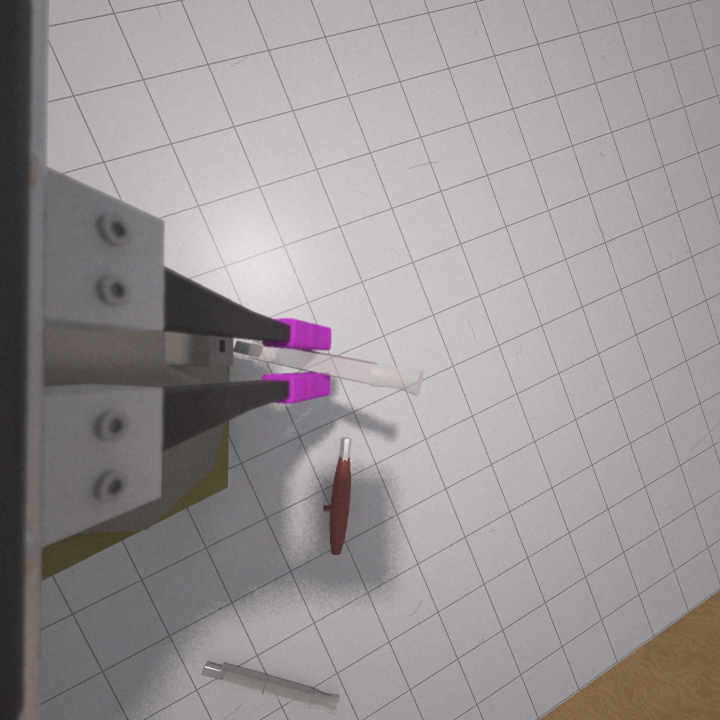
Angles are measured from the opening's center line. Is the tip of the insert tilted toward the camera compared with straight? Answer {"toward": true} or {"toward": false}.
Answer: {"toward": false}
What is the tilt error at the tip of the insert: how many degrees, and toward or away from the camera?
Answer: 5° away from the camera
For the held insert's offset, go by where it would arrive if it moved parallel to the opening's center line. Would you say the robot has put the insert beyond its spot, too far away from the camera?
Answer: Yes
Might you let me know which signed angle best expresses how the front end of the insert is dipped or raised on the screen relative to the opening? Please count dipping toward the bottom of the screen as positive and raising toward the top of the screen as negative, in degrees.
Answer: -9°
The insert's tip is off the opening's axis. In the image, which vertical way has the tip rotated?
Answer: Up
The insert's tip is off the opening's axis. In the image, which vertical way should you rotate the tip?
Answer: Down
